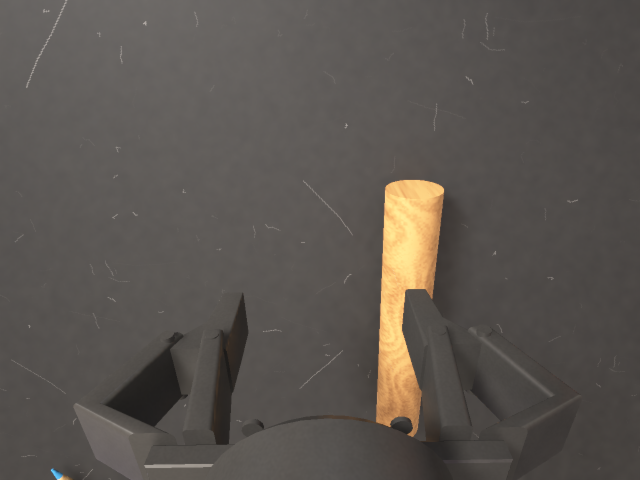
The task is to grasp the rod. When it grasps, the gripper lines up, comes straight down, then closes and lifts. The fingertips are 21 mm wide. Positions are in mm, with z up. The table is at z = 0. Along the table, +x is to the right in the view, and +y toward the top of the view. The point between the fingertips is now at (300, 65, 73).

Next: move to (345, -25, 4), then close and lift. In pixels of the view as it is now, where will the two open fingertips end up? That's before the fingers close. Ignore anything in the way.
(341, 357) and (437, 355)

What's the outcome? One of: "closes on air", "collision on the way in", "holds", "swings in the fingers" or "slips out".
holds
